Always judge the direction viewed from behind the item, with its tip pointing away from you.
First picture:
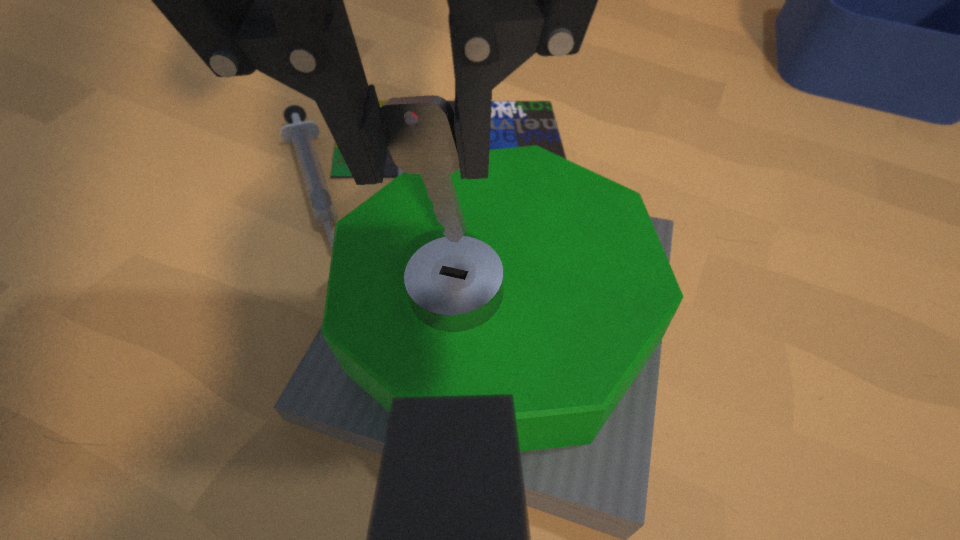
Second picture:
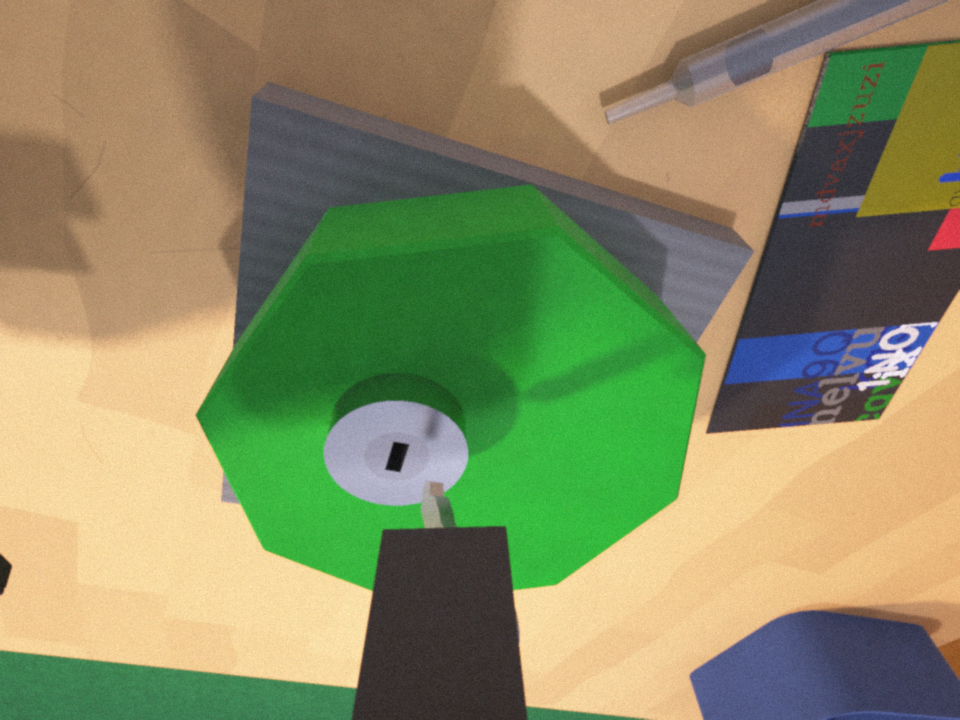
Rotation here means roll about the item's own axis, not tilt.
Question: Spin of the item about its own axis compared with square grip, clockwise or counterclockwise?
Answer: Clockwise
